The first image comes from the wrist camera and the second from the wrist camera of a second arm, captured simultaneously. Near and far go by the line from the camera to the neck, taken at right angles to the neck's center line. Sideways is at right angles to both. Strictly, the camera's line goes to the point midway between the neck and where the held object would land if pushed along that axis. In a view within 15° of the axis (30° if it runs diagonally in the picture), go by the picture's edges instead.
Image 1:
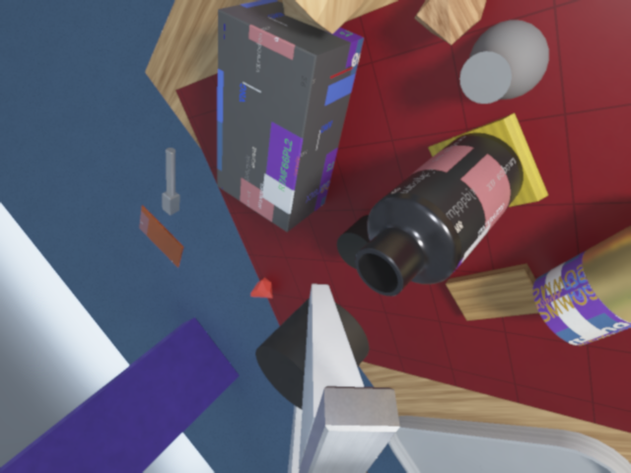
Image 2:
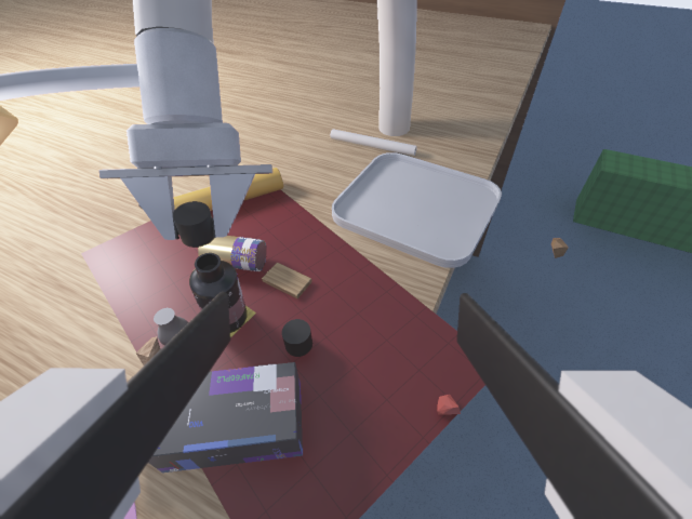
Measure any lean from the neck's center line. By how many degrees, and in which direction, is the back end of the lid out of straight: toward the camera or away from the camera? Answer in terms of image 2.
2°, away from the camera
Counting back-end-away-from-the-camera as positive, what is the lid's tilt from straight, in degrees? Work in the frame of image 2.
2 degrees
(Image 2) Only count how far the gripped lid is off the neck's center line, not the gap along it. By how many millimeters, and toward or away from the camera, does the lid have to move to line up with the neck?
3.2 mm toward the camera.
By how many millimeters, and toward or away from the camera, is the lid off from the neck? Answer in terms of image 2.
3.2 mm away from the camera.
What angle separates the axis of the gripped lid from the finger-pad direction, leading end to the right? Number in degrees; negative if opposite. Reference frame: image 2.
0
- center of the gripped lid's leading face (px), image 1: (335, 328)
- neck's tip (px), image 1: (377, 273)
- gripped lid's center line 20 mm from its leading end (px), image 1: (293, 375)
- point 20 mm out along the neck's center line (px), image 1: (342, 308)
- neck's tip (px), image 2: (207, 262)
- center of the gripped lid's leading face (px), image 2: (198, 235)
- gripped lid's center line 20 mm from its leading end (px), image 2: (192, 215)
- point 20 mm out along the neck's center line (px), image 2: (201, 245)
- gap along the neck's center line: 27.6 mm
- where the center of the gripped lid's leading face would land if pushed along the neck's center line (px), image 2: (207, 259)
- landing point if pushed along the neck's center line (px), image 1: (385, 277)
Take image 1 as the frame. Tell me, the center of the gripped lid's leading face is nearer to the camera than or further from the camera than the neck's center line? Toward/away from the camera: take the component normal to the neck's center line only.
nearer
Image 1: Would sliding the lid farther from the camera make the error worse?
No
